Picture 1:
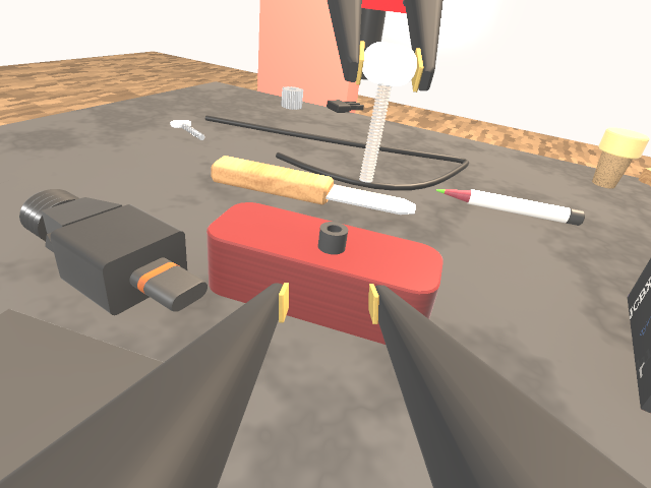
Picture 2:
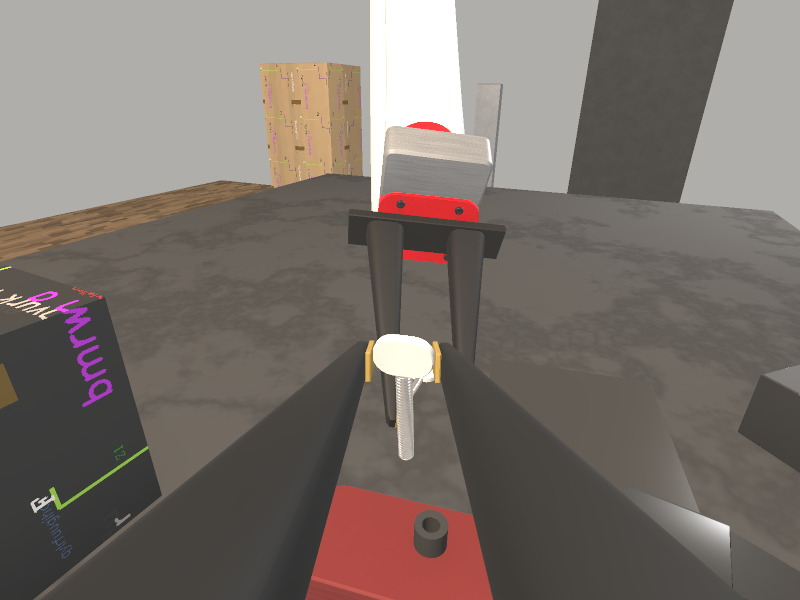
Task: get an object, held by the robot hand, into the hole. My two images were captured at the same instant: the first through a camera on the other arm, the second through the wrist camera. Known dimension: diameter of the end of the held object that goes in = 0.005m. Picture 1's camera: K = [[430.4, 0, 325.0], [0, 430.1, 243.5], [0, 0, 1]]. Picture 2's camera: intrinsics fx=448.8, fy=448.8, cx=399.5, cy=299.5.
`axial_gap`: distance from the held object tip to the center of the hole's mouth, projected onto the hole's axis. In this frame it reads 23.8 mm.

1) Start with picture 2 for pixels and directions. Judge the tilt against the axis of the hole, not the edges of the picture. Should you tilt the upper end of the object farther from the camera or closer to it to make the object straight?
farther
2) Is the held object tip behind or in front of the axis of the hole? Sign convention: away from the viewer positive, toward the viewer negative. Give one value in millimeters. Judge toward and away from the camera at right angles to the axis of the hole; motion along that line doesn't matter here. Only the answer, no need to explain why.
5.3
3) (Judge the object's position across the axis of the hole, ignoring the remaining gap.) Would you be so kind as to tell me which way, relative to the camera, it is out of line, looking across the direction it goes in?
Away from the camera
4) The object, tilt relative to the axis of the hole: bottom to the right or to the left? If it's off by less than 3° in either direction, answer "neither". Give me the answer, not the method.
neither
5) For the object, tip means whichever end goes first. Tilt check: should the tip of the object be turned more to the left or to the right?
left
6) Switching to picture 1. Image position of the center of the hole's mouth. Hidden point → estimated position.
(334, 228)
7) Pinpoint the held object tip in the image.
(365, 180)
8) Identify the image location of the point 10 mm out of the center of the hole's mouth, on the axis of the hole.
(337, 205)
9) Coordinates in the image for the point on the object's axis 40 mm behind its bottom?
(390, 58)
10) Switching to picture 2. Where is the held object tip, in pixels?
(406, 454)
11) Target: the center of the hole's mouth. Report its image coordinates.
(431, 524)
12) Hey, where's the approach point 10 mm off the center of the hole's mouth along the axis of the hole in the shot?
(432, 502)
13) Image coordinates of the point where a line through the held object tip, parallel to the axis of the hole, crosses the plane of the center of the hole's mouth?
(405, 508)
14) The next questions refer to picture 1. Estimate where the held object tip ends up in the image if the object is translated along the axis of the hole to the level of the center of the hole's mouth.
(355, 238)
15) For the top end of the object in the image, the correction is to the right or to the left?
left
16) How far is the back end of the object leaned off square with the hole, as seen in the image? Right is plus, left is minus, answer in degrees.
2°
